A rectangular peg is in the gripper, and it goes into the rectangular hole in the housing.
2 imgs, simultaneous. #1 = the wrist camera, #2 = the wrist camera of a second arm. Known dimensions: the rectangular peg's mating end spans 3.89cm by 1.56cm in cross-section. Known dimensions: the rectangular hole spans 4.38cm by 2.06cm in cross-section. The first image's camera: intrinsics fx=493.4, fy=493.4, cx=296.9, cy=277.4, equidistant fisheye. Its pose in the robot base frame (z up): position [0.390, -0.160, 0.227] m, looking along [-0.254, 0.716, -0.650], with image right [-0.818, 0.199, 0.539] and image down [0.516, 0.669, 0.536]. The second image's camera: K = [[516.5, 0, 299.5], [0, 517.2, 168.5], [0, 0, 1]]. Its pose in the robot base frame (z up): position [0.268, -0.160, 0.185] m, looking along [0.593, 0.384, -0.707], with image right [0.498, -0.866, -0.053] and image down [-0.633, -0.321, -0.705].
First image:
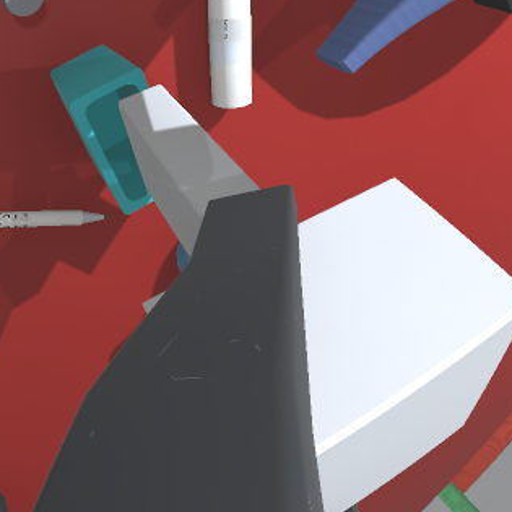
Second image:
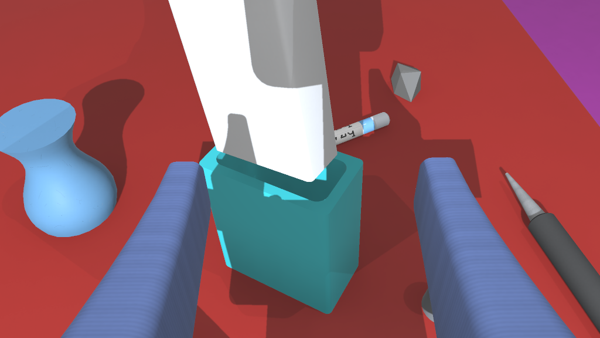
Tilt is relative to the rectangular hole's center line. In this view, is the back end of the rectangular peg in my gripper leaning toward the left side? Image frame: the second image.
Yes

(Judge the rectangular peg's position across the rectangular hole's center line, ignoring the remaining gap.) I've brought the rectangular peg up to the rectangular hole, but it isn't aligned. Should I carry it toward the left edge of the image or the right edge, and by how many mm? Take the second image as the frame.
The right edge, 1.4 mm

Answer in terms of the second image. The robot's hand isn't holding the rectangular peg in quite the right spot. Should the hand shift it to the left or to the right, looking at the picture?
It should shift it to the right.

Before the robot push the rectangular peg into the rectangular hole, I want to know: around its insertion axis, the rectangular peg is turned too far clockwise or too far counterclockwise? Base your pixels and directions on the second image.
Too far clockwise

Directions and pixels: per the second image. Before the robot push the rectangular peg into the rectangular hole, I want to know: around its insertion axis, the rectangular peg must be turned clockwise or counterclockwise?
Counterclockwise

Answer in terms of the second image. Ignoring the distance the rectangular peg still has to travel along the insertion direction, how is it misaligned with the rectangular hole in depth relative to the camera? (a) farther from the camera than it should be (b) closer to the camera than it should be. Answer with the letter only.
b

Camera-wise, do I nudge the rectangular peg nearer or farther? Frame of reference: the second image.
farther

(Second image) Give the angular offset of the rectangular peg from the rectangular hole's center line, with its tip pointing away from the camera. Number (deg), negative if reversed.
-6
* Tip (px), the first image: [153, 140]
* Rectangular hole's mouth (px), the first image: [131, 145]
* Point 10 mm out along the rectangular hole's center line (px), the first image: [139, 154]
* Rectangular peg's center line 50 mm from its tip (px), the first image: [215, 221]
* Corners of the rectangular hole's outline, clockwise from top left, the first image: [81, 107], [134, 80], [176, 178], [130, 204]
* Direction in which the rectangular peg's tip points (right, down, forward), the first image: [-0.54, -0.63, 0.56]
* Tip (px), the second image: [274, 151]
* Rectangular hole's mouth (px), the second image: [280, 162]
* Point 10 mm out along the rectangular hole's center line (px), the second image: [277, 141]
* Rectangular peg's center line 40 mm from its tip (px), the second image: [247, 35]
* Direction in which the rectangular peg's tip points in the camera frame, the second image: [0.15, 0.76, 0.63]
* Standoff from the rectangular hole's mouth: 1.20 cm
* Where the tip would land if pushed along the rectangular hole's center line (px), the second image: [277, 177]
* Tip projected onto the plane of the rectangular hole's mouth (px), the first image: [143, 130]
